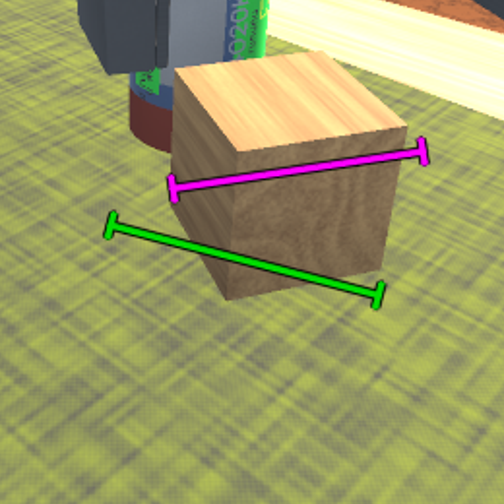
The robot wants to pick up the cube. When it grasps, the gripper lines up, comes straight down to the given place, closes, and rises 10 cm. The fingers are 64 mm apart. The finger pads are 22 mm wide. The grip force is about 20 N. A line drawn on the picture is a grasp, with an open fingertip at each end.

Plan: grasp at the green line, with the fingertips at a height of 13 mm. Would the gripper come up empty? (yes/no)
yes
